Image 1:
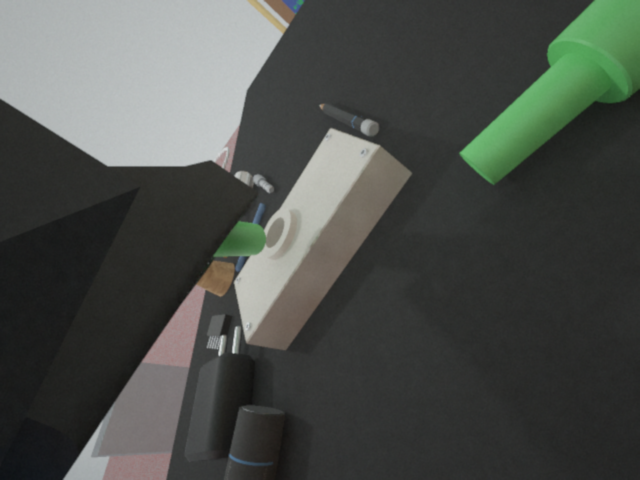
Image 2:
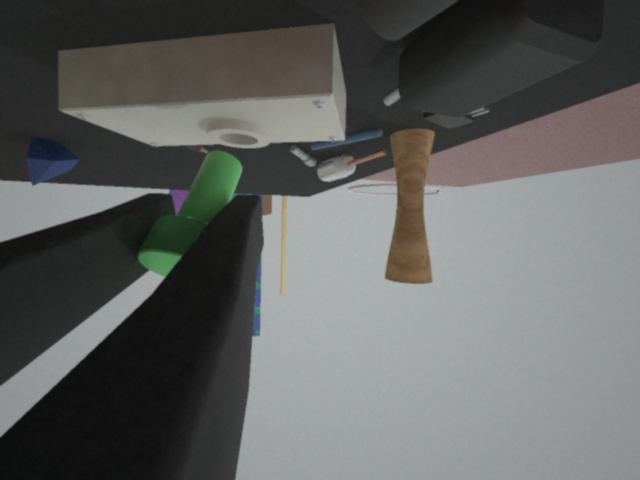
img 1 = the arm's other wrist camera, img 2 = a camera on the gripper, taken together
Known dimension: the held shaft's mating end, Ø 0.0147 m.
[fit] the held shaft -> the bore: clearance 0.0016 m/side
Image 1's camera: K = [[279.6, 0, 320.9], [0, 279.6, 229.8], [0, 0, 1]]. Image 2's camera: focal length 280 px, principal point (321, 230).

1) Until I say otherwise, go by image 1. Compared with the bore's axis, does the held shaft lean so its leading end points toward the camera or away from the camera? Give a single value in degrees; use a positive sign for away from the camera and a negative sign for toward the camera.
+33
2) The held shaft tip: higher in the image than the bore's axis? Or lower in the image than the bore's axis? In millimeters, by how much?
Lower, 7.5 mm
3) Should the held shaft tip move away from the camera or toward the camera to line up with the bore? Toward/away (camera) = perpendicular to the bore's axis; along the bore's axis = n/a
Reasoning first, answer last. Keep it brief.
Image 1: leading end at (252, 239), bore at (274, 232)
Image 2: leading end at (224, 164), bore at (239, 139)
Let g be the gap along the axis, d the offset away from image 1's camera, and s the offset downward in image 1
s ≈ 7.5 mm
In image 1 it looks 7.7 mm out along the axis: 0.91 g + 0.42 d - 0.01 s = 7.7
In image 2 it looks -5.7 mm across the axis (right is positive): 0.72 d + 0.69 s = -5.7
Solving: g = 15.5 mm, d = -15.1 mm
So: Away
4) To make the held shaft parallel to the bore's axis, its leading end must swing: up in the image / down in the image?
Down
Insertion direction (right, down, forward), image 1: [0.75, 0.38, 0.54]
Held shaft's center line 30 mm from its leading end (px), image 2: (198, 224)
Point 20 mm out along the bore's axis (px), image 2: (238, 182)
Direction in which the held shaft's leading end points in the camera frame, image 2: [0.12, -0.83, 0.54]
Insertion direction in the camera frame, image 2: [0.02, -1.00, -0.02]
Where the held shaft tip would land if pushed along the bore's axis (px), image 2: (224, 126)
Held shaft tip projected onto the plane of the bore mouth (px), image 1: (280, 250)
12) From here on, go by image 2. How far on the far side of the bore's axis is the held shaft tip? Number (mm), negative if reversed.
-15.7
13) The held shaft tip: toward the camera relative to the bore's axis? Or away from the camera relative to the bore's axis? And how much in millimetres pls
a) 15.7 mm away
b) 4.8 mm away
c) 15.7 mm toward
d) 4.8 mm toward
c
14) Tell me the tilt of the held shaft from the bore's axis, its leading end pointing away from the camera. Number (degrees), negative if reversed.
+31
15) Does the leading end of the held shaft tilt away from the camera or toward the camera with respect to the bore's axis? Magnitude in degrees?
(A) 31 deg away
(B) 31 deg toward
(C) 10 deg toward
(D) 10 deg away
A
